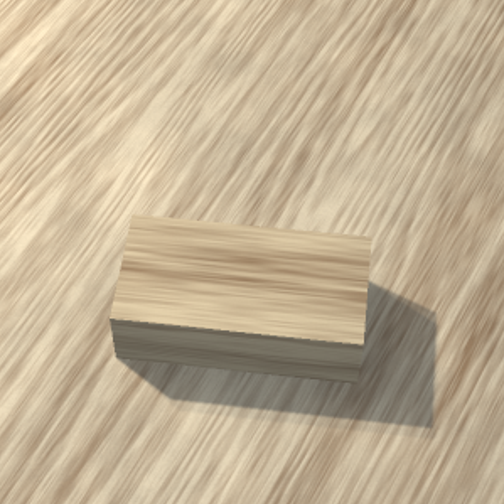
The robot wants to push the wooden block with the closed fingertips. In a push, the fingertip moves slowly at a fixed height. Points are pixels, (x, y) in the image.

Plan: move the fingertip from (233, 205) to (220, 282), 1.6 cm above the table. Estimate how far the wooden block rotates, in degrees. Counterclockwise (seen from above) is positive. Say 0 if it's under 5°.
15
